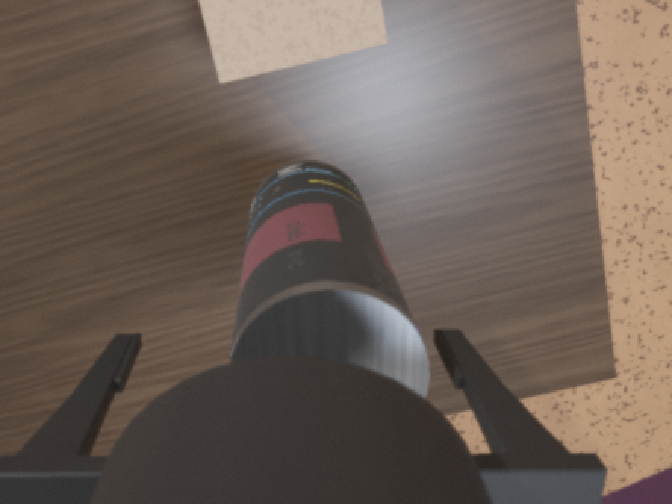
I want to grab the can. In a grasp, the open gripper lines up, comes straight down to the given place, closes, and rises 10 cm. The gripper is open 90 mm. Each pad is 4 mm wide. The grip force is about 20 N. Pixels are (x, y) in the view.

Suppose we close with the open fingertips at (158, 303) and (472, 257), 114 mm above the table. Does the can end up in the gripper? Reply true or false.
false
